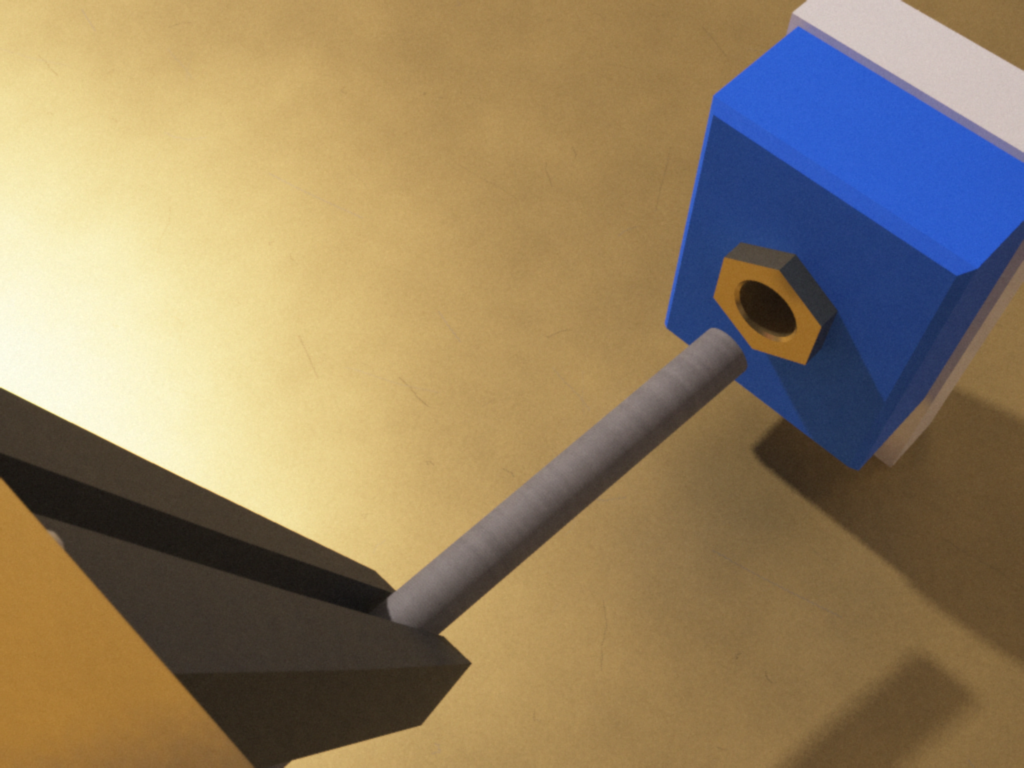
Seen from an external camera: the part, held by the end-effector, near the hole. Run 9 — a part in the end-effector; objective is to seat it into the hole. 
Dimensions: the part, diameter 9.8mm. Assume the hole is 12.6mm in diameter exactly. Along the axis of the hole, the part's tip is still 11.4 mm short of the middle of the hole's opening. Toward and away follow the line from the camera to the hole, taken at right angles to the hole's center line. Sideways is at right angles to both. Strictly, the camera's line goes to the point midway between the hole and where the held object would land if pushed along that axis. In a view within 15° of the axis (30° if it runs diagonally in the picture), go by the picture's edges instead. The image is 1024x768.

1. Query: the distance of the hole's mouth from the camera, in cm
21.3 cm
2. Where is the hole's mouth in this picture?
(764, 311)
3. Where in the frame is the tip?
(726, 350)
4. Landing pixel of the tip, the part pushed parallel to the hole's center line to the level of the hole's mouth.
(766, 312)
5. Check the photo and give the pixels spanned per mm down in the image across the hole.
5.5
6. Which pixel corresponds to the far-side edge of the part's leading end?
(718, 358)
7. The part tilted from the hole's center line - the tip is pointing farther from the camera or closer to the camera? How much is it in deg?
6° closer
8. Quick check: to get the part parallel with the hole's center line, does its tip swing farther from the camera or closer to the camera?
farther
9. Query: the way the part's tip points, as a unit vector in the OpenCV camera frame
[0.75, -0.60, 0.27]
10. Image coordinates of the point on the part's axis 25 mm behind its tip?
(624, 436)
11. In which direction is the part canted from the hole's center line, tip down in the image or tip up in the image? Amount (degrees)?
3° down
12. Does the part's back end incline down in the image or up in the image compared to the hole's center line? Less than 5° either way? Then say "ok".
ok
